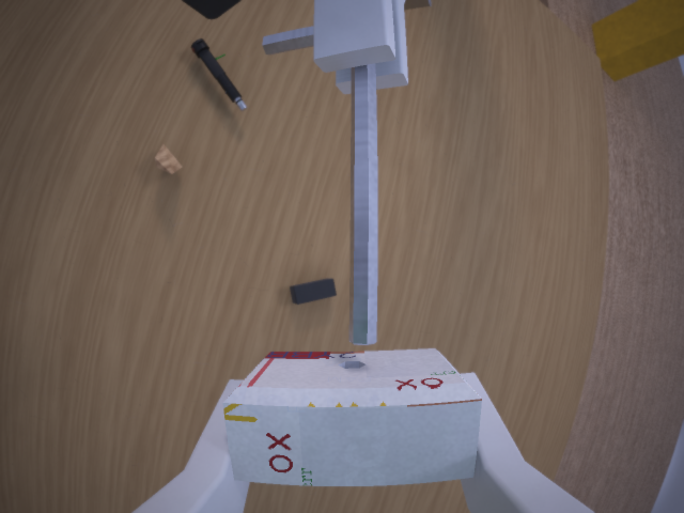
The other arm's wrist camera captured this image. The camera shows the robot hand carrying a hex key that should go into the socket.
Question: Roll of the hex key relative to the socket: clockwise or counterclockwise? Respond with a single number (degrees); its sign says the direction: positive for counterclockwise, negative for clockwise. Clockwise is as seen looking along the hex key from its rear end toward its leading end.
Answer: -13
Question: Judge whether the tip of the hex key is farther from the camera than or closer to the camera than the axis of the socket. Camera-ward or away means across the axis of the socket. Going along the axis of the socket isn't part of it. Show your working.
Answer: Leading end at [362, 343], socket at [352, 364]
Gap along the axis ≈ 5.0 mm
Pushed straight in, it lands at [363, 372]
Its miss has a component of 7.7 px closer to the camera
Scale that way ≈ 1.72 px/mm
Offset = 7.7 / 1.72 = 4.5 mm
Answer: closer
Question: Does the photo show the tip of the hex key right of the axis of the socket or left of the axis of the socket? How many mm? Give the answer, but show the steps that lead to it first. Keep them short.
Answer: Leading end at [362, 343], socket at [352, 364]
Gap along the axis ≈ 5.0 mm
Pushed straight in, it lands at [363, 372]
Its miss has a component of 10.9 px right
Scale that way ≈ 5.9 px/mm
Offset = 10.9 / 5.9 = 1.8 mm
Answer: right, 1.8 mm
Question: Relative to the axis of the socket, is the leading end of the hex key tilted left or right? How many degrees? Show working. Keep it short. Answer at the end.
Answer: Leading end at [362, 343]
30 mm back along its center line: [364, 159]
If it were straight, that would be at [358, 157]
The difference has a component of 6.0 px right
At about 6.09 px/mm, that's 6.0 / 6.09 = 1.0 mm
Its rear end leans asin(1.0 / 30) = 2° that way, so its leading end points left
Answer: left, 2 degrees
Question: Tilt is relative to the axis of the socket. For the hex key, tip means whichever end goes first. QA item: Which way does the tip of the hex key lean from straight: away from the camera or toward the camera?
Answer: The tip leans 2° toward the camera.
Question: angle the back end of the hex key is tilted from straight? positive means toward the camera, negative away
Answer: -2°
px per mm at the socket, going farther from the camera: 1.6
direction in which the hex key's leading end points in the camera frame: [-0.01, 1.00, -0.04]
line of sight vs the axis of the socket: 73 degrees
